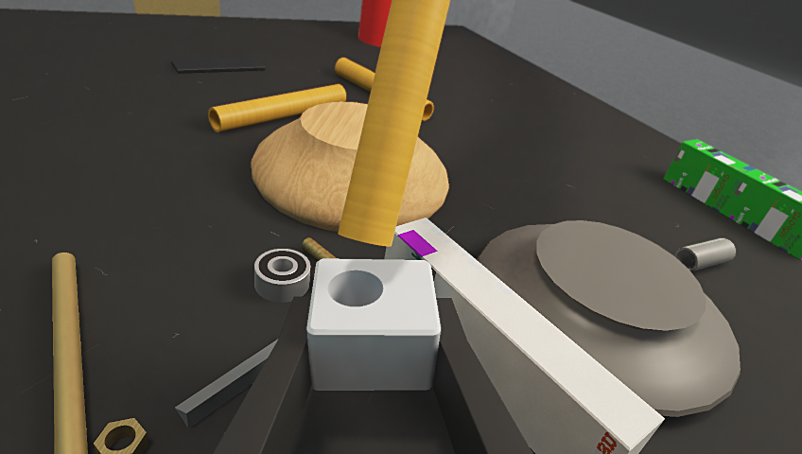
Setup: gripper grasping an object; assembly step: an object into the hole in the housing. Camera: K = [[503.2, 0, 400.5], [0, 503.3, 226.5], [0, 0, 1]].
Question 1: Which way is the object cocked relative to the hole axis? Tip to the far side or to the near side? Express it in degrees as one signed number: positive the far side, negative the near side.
-30.0
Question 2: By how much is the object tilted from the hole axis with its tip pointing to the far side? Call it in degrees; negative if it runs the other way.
-30.0
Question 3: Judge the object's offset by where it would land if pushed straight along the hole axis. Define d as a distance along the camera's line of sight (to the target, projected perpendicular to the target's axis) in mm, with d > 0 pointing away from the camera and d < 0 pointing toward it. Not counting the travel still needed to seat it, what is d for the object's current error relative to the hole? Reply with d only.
5.6
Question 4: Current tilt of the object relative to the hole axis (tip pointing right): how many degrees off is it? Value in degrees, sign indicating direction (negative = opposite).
-12.3
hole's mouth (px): [355, 287]
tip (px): [364, 239]
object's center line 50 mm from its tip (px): [402, 80]
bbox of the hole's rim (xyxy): [327, 270, 383, 306]
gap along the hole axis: 14.8 mm
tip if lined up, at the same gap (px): [356, 250]
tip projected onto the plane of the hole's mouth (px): [364, 276]
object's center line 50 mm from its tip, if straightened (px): [368, 79]
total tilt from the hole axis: 32.2°
